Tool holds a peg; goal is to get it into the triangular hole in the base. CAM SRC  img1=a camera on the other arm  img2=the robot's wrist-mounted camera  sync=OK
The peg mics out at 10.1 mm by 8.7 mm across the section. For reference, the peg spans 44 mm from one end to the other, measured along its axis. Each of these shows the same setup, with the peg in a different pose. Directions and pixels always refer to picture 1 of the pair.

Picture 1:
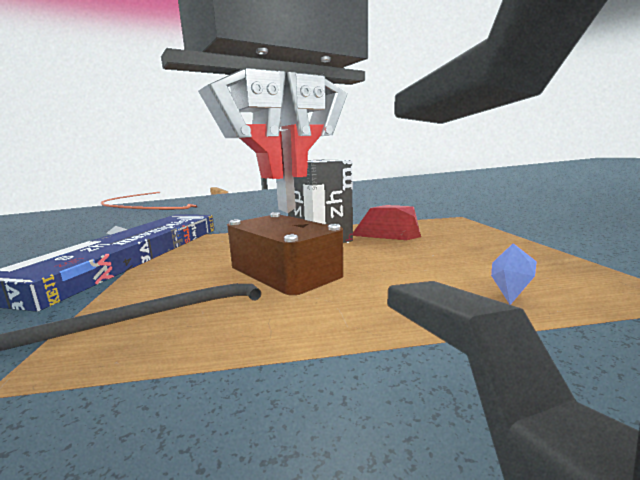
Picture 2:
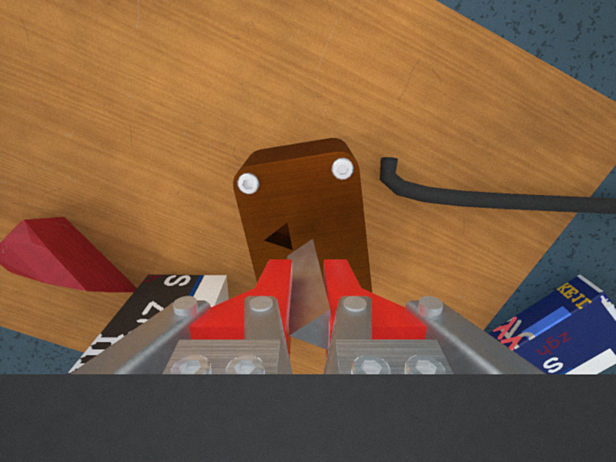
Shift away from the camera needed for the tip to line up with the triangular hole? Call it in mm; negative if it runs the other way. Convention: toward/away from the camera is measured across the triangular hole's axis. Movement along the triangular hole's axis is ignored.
2.9
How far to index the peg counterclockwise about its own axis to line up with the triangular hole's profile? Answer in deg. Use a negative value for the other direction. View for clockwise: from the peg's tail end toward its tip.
4.9
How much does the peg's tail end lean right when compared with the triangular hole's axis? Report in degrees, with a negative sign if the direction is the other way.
-0.6

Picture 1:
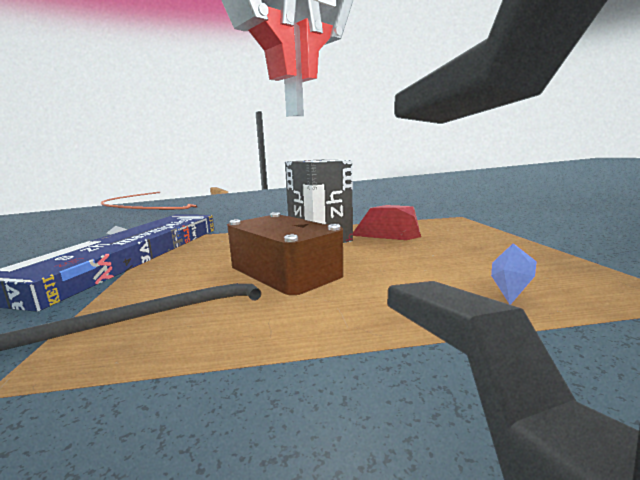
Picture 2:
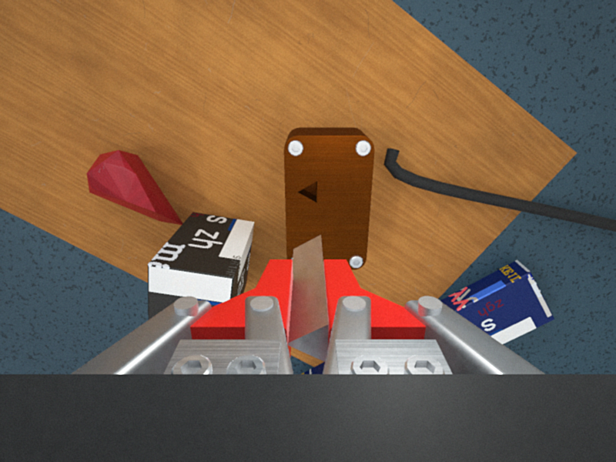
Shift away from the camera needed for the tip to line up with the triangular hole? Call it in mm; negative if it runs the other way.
0.0
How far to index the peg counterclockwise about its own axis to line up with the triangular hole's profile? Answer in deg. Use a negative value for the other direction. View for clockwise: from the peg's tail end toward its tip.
0.0
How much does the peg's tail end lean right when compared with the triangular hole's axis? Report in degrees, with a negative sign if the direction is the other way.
0.0

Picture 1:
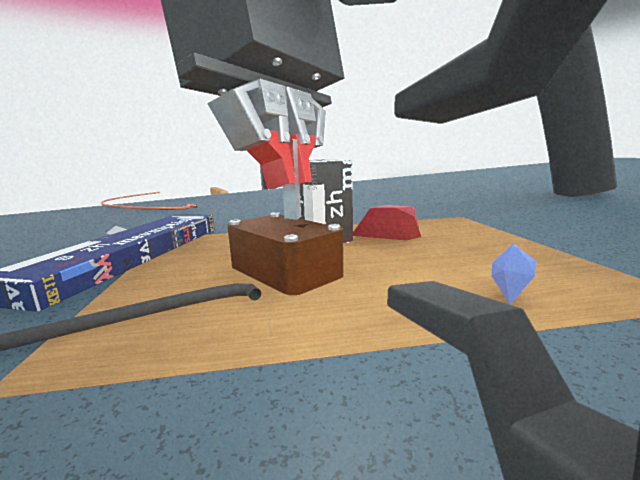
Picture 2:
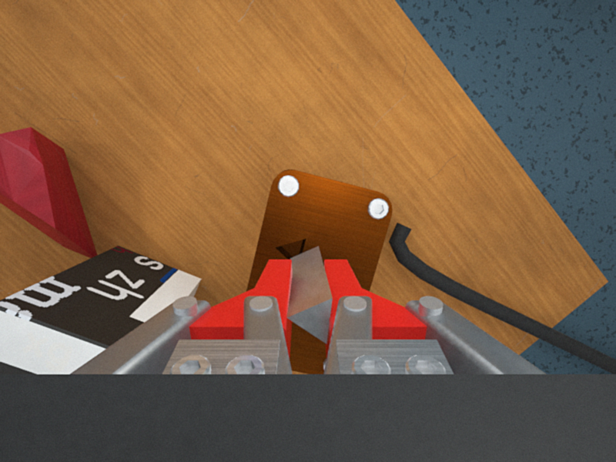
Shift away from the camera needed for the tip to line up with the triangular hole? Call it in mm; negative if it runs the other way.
2.7
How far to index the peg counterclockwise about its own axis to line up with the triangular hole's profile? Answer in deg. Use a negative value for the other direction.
-8.3
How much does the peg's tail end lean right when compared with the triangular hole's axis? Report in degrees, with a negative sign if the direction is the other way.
0.1

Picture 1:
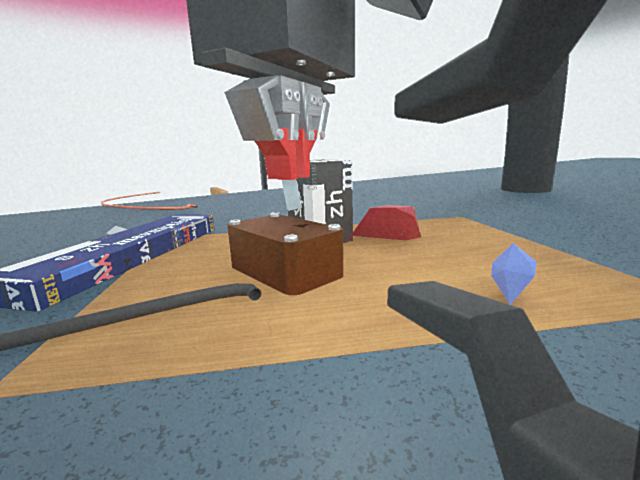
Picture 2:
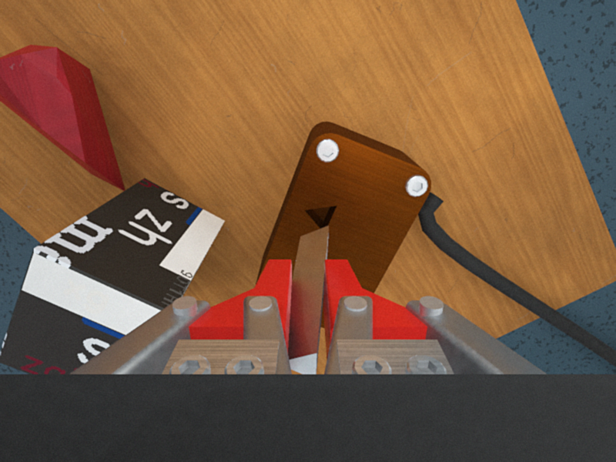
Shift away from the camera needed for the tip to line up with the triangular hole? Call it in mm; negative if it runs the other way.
-2.7
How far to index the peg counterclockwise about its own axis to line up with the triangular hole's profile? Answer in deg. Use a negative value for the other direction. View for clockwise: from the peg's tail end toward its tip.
-20.2
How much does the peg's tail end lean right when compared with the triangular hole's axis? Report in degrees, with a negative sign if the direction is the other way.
-8.3

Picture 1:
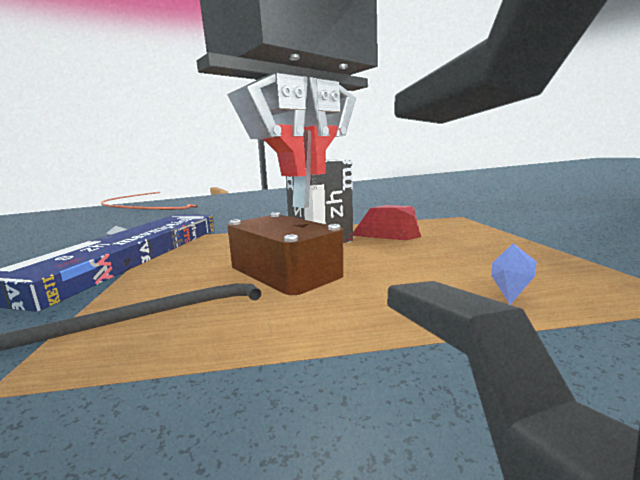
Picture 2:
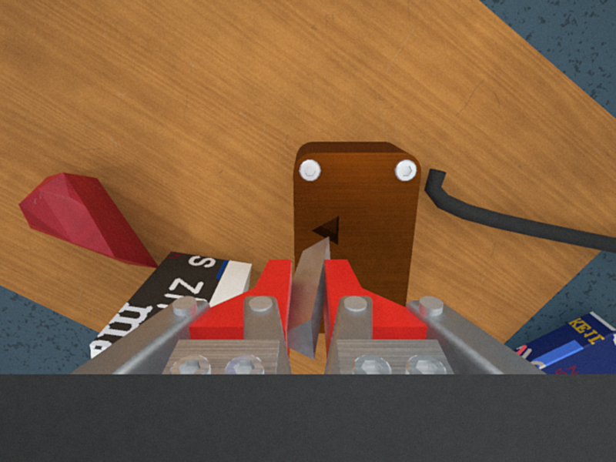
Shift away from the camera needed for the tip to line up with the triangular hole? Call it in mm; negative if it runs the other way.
-4.5
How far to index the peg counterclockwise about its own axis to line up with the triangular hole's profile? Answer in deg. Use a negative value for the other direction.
-4.1
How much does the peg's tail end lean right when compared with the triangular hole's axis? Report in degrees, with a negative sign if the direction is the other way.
6.0
